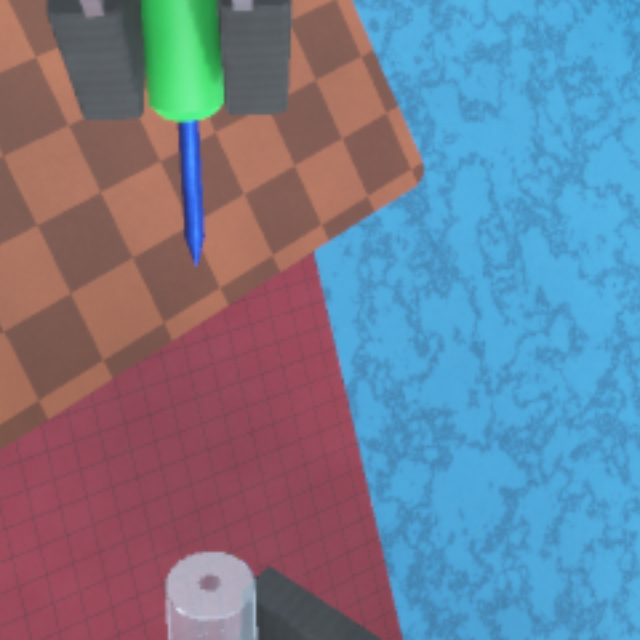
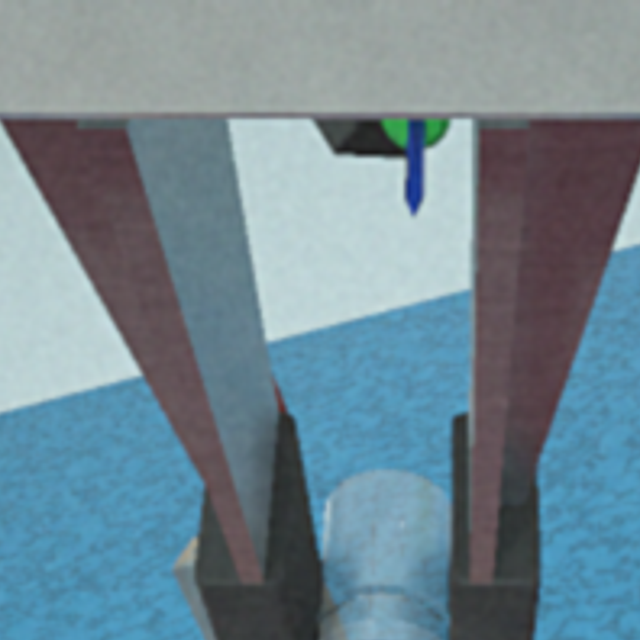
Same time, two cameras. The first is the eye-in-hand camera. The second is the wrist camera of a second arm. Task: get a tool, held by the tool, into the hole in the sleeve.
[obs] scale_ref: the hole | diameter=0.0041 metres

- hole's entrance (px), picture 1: (209, 582)
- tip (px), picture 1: (196, 264)
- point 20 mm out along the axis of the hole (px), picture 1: (204, 497)
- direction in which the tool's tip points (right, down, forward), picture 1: [0.05, 0.94, 0.35]
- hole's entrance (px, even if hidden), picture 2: (389, 513)
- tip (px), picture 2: (413, 216)
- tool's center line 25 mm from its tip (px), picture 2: (416, 128)
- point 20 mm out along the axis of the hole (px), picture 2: (394, 411)
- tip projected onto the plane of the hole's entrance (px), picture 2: (402, 516)
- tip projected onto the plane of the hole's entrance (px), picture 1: (213, 576)
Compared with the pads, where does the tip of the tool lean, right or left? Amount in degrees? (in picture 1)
0°
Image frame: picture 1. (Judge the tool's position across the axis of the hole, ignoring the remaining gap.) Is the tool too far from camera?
Yes
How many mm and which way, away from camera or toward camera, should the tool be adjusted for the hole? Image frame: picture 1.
1.6 mm toward the camera.
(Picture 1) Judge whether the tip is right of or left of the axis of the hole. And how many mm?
right, 0.9 mm
